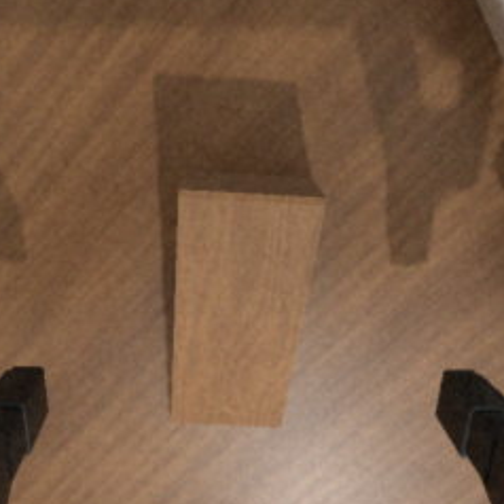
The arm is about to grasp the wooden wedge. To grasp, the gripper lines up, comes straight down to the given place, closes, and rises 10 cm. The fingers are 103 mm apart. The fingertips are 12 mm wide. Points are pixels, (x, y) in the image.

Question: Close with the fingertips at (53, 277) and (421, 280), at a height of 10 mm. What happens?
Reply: It's held firmly, and lifts cleanly.
